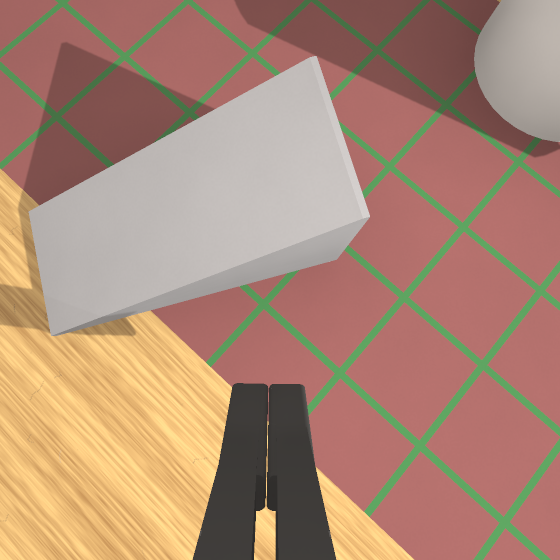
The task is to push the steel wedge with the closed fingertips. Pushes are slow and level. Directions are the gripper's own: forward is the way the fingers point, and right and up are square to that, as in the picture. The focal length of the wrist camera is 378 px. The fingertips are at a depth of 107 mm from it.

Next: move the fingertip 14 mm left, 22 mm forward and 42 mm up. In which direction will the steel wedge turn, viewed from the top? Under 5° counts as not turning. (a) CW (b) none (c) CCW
b

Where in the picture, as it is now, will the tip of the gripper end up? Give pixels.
(224, 235)

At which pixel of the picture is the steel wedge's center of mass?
(219, 211)

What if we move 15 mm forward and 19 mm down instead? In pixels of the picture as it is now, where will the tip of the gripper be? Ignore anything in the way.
(267, 419)

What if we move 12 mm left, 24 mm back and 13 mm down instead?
(212, 509)

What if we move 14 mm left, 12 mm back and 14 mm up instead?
(208, 377)

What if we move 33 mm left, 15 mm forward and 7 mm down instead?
(167, 385)

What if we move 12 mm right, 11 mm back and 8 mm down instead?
(312, 452)

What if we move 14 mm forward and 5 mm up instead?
(269, 359)

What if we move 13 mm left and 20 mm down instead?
(222, 456)

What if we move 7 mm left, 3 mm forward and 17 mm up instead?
(244, 336)
